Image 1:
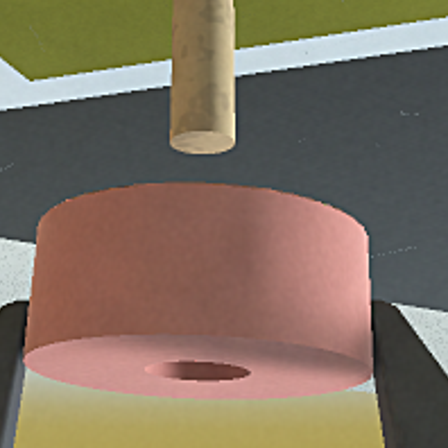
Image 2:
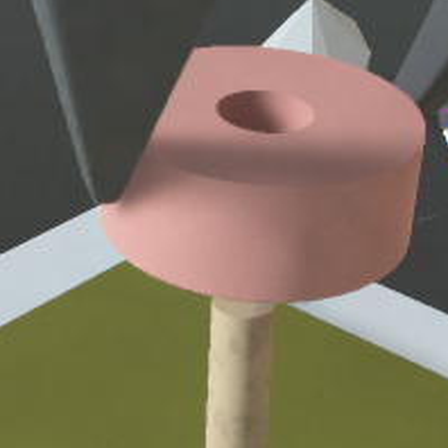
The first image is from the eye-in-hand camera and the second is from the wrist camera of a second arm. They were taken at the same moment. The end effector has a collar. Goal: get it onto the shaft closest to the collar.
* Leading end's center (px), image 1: [202, 237]
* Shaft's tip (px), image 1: [202, 142]
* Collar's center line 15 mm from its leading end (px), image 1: [197, 370]
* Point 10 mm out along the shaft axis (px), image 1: [202, 222]
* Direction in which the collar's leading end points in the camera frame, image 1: [0.03, -0.88, 0.48]
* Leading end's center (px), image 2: [254, 222]
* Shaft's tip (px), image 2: [243, 301]
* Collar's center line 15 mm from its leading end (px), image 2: [264, 111]
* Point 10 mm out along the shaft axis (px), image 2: [247, 232]
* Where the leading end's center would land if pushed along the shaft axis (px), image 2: [249, 306]
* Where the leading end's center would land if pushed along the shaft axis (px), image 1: [202, 138]
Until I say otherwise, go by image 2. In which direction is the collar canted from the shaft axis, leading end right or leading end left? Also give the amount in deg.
Left, 2°
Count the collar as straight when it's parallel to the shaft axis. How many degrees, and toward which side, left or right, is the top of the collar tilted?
2 degrees, right
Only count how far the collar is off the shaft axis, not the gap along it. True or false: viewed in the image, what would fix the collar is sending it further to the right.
False
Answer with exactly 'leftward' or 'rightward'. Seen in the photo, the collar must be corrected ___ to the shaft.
leftward
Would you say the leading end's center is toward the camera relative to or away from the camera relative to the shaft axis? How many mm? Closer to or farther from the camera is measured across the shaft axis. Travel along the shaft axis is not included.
Toward, 1.3 mm
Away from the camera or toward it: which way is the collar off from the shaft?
toward
